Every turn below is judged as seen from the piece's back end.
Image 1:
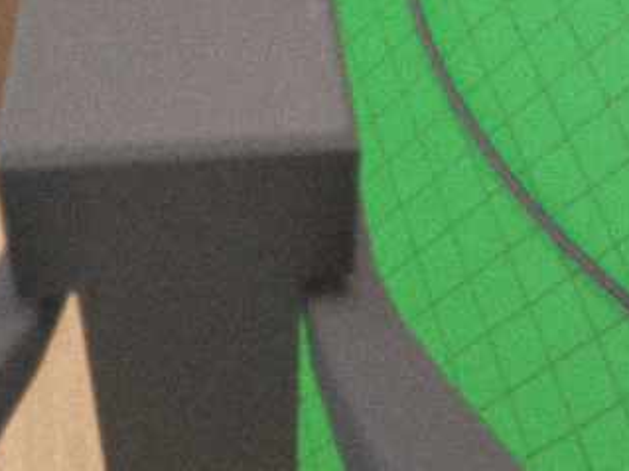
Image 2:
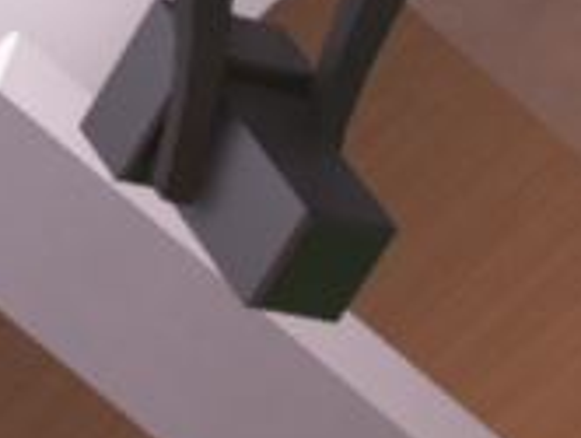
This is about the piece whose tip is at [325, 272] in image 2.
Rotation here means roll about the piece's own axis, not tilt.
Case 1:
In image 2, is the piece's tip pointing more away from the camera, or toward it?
Toward
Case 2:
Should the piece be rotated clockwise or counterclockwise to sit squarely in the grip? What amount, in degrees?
Clockwise, 4.2 deg
